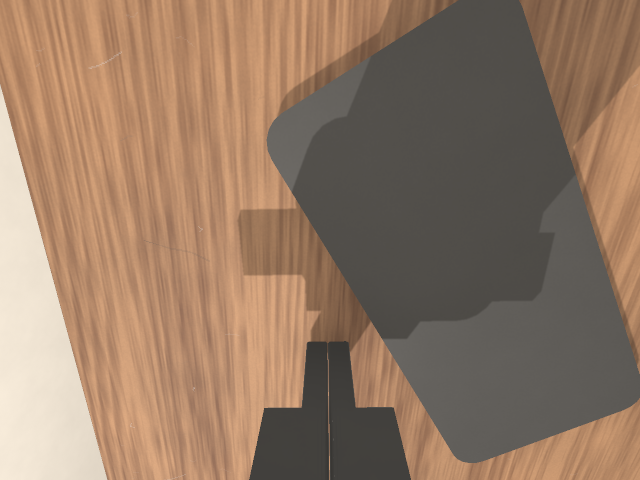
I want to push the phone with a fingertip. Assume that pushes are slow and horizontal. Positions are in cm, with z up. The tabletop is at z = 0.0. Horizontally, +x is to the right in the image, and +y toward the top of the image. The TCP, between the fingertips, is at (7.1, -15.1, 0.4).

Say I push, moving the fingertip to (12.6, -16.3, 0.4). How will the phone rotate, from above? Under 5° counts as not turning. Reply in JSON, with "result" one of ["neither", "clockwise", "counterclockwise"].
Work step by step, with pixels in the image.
The push goes from (327, 353) to (461, 377).
In the image, it goes mostly right.
The center of mass is at (473, 279).
The push's line passes below the center of mass.
Pushing right, below the center of mass, turns it counterclockwise.
Answer: {"result": "counterclockwise"}

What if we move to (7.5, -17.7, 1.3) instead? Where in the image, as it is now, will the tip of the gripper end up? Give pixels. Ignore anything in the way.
(336, 421)

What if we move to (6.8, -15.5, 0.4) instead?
(318, 360)

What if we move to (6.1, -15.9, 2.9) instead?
(296, 423)
